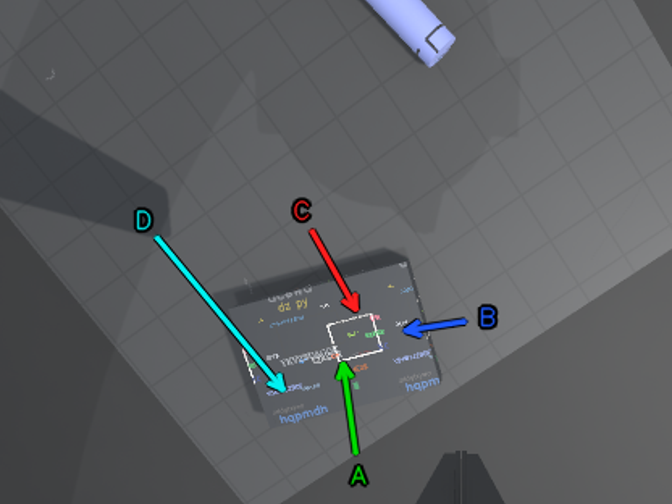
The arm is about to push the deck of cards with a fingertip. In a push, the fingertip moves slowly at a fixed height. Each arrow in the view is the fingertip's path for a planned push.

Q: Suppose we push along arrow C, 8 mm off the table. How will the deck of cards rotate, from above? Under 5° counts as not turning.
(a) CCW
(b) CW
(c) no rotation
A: b
